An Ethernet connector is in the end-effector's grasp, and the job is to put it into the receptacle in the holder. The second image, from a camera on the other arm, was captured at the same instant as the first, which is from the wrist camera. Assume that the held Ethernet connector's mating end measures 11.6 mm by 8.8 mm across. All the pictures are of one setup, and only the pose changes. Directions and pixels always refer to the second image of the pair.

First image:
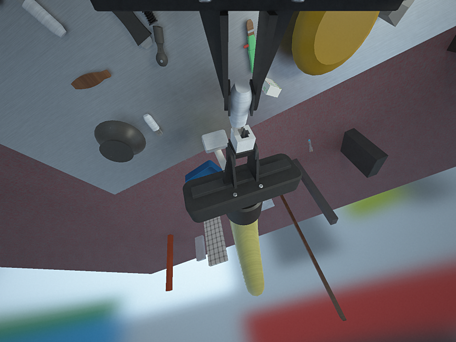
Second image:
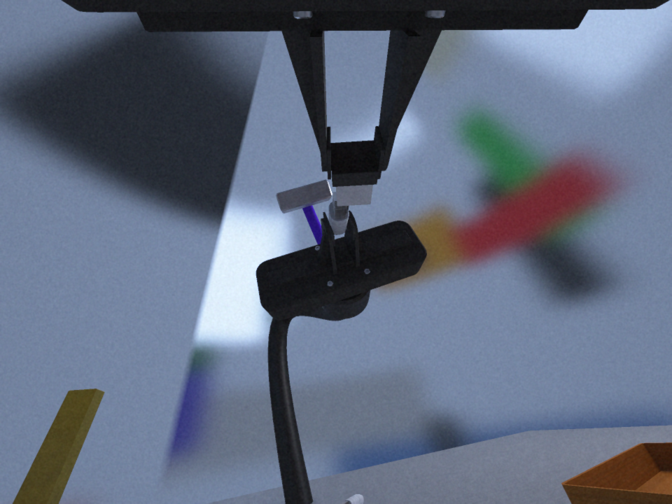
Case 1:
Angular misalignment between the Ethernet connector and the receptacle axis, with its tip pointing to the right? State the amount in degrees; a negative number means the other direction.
5

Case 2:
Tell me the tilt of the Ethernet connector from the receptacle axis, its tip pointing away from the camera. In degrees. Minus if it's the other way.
-14

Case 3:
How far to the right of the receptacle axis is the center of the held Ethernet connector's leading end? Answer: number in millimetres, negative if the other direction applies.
-7.6

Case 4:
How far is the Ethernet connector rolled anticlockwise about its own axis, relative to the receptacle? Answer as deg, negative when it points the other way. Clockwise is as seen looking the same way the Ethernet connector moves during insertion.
-6
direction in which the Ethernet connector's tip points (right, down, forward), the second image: [0.03, -0.24, -0.97]

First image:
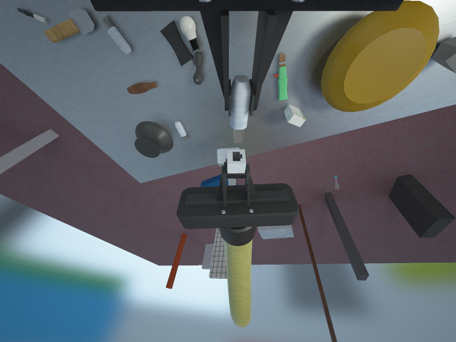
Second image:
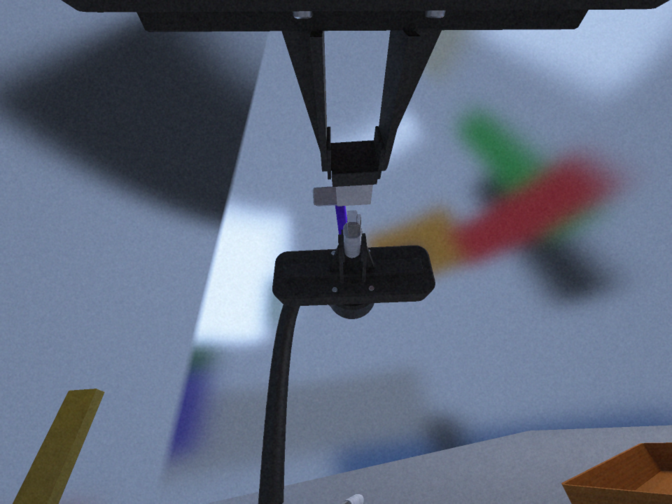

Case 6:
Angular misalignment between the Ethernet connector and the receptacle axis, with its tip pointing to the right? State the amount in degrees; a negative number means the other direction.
0

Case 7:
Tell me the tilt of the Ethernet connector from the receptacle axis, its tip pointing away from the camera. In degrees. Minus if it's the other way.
0

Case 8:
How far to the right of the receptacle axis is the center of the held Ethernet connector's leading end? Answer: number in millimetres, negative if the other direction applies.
0.0

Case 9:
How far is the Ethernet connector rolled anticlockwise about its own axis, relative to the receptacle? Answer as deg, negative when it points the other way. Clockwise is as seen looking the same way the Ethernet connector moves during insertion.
0
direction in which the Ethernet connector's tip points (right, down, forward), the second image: [-0.05, -0.46, -0.88]

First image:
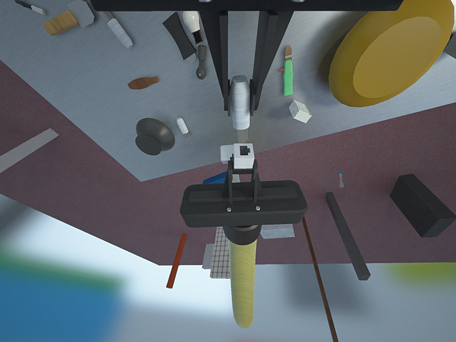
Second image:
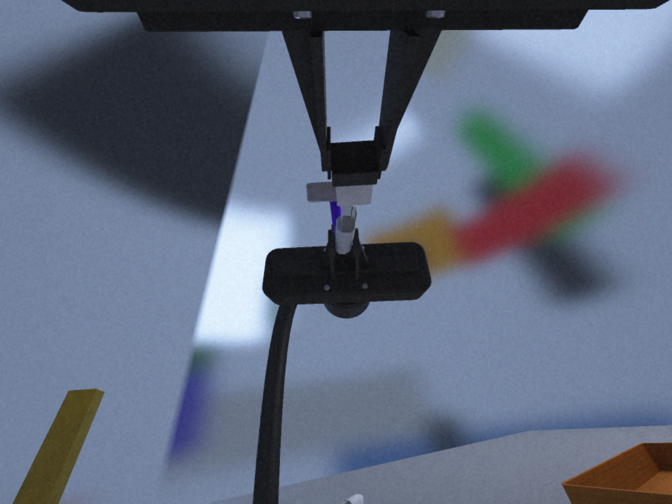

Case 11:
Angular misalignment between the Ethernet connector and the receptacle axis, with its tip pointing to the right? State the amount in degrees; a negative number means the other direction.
6

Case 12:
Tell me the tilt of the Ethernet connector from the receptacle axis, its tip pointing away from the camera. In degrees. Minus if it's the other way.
1

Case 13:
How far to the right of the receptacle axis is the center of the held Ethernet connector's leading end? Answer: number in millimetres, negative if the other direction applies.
-2.9

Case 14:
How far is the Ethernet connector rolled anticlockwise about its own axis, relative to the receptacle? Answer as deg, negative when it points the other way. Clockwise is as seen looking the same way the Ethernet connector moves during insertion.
0
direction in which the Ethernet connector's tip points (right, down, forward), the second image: [0.05, -0.47, -0.88]

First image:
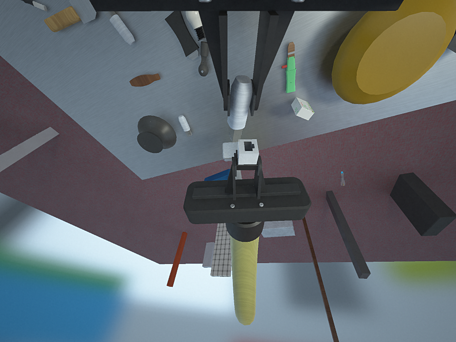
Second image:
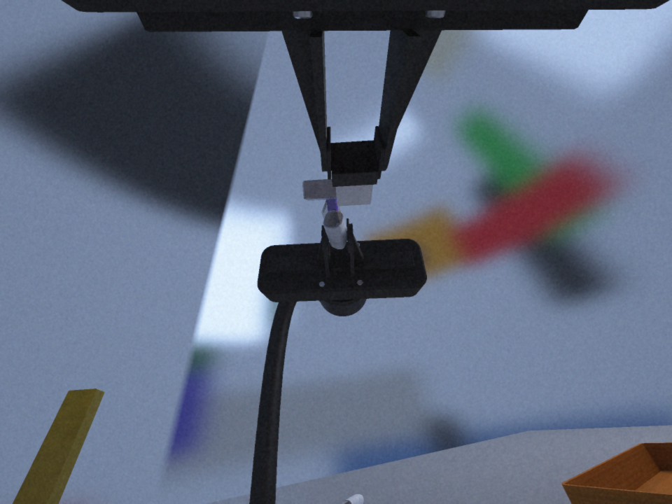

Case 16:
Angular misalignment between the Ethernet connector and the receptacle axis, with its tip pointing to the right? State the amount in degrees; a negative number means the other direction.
-5

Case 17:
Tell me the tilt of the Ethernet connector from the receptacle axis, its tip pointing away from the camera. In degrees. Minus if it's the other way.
-1

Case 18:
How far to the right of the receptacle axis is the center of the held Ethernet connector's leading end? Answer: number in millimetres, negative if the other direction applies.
-14.2

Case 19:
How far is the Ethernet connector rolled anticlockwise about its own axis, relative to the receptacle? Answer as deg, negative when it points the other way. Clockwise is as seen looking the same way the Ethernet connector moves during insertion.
18
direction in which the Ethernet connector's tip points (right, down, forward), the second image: [-0.15, -0.45, -0.88]

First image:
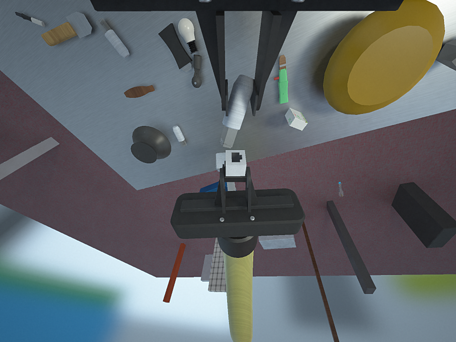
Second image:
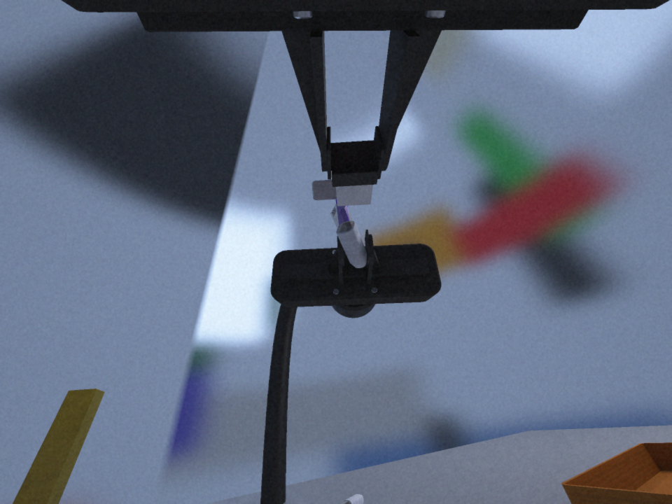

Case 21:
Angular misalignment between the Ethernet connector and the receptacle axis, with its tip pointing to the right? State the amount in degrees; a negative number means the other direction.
-18

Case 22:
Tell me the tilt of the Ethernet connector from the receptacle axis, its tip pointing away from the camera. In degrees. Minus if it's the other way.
26

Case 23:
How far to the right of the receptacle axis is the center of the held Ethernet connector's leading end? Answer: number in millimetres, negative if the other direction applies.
-9.5

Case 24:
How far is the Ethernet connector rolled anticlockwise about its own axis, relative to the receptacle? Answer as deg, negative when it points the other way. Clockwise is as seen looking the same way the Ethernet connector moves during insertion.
11
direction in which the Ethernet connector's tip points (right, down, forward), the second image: [-0.36, -0.75, -0.55]
